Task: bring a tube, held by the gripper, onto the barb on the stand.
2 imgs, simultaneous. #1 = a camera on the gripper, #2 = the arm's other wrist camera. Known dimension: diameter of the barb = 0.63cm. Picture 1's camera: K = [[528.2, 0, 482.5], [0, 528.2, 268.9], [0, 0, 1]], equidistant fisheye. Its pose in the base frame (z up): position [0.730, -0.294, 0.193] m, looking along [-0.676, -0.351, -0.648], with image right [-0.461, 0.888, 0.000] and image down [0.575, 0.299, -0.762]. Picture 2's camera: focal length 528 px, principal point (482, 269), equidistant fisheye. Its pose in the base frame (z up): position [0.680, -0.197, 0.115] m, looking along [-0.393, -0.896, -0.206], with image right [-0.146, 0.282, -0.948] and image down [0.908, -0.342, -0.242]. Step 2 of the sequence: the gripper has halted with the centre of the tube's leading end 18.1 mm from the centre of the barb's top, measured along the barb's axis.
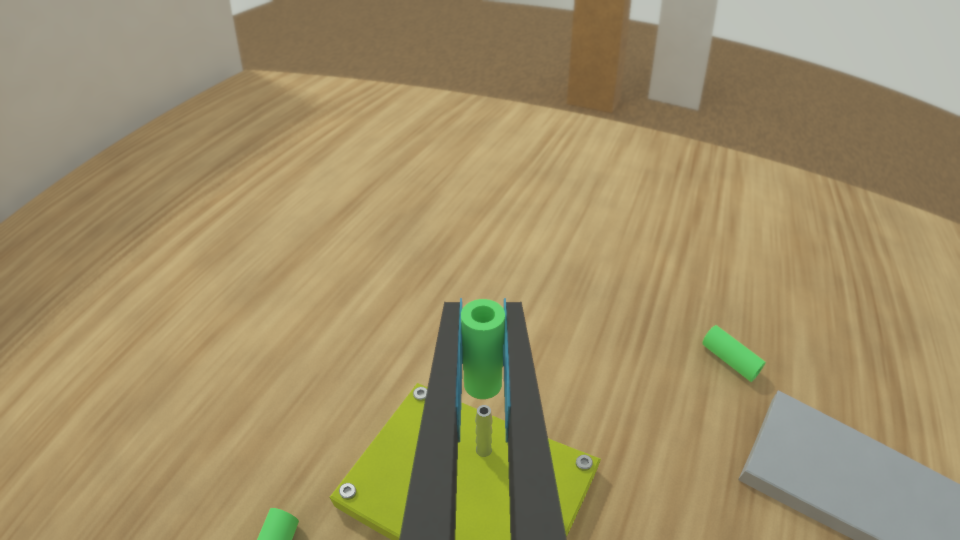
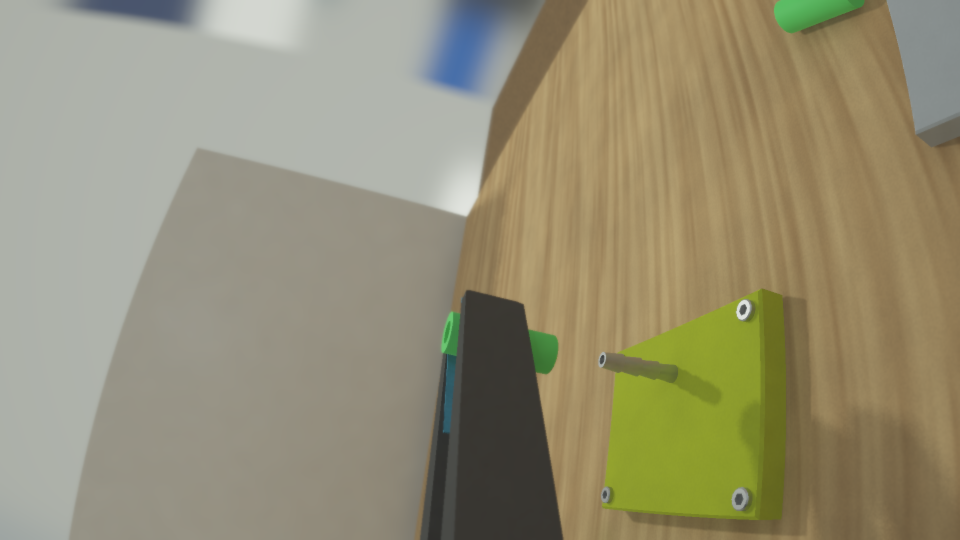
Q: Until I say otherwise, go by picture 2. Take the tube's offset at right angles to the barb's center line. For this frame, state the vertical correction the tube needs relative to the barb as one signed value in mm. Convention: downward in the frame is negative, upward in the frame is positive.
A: +1.8 mm
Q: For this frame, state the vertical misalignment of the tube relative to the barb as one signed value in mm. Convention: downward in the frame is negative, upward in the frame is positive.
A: -1.8 mm
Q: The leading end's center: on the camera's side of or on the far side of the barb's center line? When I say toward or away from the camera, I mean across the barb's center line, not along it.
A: camera's side
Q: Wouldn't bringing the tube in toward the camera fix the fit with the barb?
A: No
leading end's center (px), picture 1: (482, 384)
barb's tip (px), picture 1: (483, 410)
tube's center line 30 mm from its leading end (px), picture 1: (482, 319)
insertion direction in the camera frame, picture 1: [0.00, 0.76, 0.65]
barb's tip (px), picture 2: (602, 359)
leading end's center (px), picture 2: (550, 354)
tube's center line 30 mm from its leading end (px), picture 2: (454, 333)
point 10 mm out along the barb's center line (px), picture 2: (573, 353)
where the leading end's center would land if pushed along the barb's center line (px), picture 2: (602, 365)
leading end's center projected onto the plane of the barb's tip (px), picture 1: (482, 415)
